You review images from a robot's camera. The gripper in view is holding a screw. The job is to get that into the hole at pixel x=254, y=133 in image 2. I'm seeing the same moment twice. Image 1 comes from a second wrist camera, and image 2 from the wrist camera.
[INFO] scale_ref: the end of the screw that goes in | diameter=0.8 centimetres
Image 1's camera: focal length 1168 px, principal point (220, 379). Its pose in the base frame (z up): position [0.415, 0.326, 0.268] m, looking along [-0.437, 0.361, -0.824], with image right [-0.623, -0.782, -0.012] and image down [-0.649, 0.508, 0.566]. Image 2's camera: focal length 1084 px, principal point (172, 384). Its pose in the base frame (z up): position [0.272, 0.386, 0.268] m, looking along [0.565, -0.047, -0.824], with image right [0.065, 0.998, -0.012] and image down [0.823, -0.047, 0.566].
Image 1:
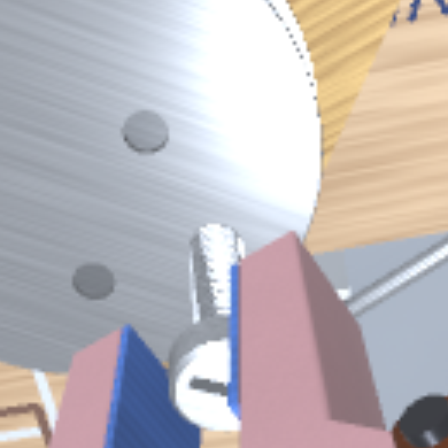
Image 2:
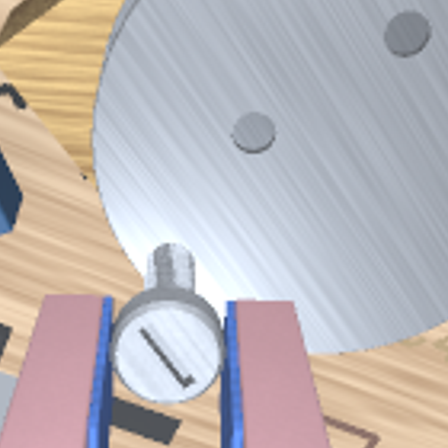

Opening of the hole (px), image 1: (145, 132)
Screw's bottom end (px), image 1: (215, 245)
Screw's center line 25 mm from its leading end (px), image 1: (225, 353)
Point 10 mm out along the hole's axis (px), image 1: (142, 153)
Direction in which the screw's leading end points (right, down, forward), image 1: [-0.06, -0.65, 0.76]
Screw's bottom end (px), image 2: (170, 265)
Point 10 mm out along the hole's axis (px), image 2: (256, 152)
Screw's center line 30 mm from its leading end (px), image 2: (167, 348)
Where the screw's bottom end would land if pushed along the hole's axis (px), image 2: (174, 124)
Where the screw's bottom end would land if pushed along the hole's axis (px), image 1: (220, 94)
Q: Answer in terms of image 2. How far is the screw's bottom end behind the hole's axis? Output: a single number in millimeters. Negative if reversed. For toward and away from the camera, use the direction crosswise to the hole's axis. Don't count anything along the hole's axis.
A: -3.0
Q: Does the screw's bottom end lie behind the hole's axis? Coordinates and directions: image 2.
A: No
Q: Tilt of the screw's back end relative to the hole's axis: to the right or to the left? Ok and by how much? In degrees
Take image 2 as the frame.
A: Right, 0.6 degrees
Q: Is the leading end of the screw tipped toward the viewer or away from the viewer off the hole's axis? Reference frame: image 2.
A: Away
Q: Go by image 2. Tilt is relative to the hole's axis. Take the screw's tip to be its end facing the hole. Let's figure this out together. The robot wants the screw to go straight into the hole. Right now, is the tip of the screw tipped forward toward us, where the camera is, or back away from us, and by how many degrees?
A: Back away from us, 6.9 degrees.
